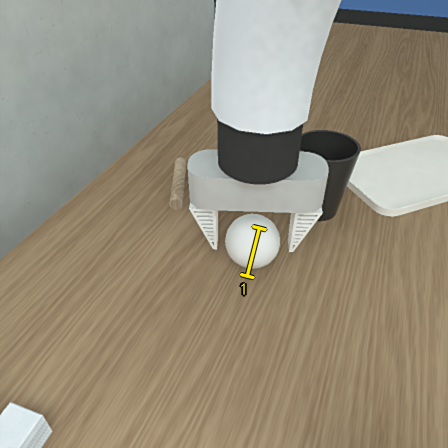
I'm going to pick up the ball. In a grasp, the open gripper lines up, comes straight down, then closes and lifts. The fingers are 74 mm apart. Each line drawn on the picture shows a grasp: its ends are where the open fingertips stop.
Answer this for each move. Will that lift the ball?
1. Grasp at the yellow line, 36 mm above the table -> No.
